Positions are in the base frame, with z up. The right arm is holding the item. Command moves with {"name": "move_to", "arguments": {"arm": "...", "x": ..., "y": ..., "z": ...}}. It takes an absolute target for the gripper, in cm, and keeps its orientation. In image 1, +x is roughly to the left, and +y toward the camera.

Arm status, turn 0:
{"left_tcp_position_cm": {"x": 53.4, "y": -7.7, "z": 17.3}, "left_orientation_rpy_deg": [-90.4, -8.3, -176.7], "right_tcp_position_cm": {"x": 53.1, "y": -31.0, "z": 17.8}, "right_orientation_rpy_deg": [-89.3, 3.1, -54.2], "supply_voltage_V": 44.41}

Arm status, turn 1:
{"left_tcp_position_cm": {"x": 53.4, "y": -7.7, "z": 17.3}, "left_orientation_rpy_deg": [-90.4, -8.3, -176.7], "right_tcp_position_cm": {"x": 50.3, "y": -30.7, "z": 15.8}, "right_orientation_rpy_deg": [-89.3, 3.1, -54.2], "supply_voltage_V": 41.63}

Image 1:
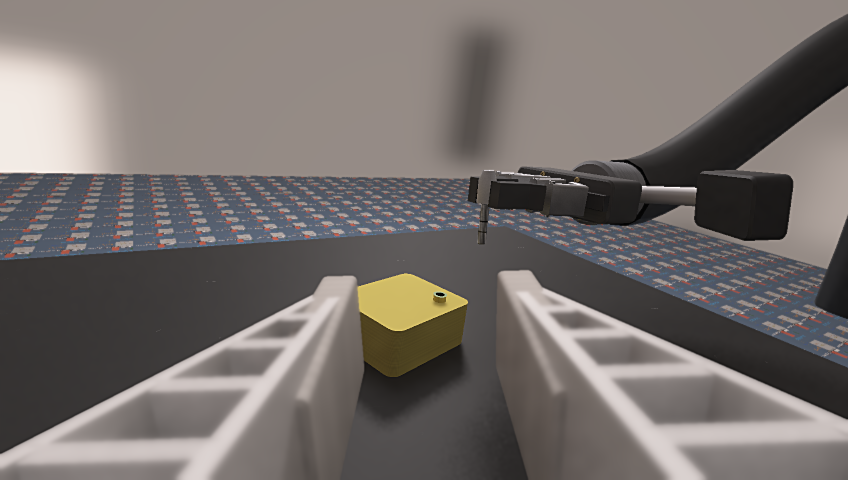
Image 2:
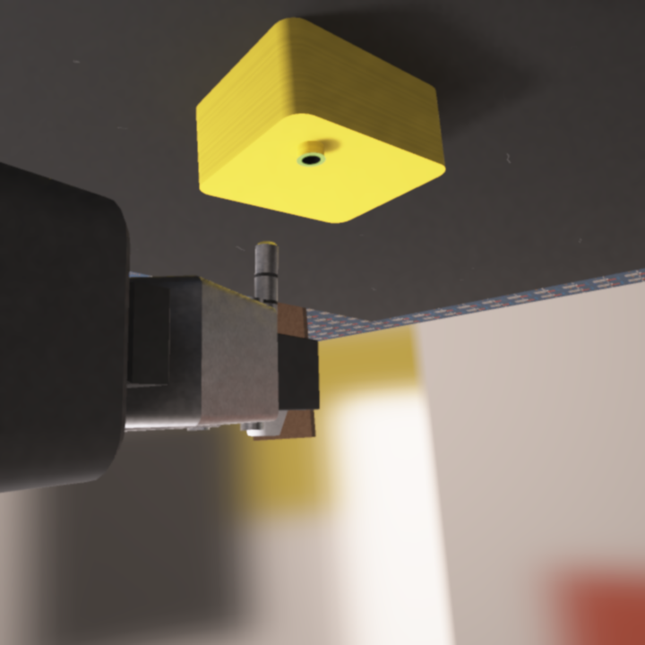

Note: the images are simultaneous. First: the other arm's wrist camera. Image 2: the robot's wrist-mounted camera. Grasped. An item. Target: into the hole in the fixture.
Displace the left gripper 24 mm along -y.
{"name": "move_to", "arguments": {"arm": "left", "x": 53.4, "y": -10.1, "z": 17.3}}
